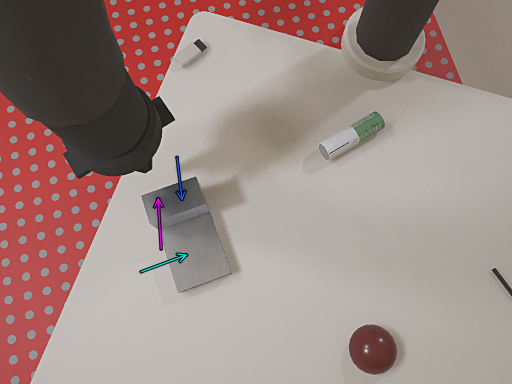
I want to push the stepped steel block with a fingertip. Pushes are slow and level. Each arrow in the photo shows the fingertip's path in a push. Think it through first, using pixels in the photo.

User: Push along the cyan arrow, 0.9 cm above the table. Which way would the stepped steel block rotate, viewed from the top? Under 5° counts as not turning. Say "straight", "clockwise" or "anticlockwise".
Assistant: Center of mass: (184, 223)
Path: (141, 271) to (186, 255)
Looking along the push, its line passes 2.9 cm right of the center of mass.
Pushing on the right turns it counterclockwise.
Answer: anticlockwise
